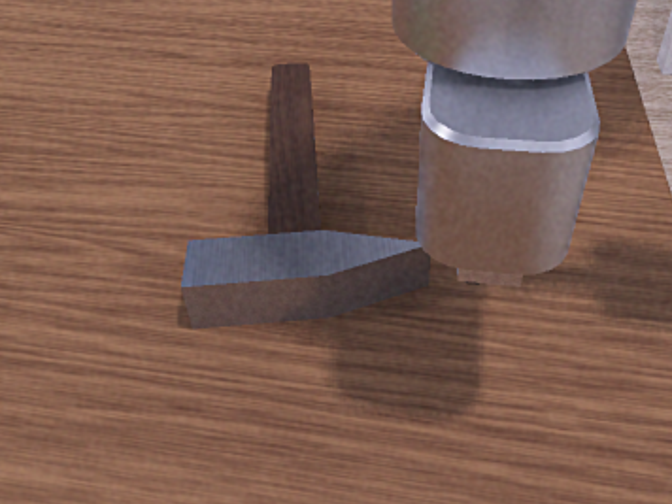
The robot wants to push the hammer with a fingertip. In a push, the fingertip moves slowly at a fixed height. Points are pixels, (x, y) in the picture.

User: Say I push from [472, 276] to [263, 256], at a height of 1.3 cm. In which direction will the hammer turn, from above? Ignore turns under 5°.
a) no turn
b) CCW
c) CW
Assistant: b
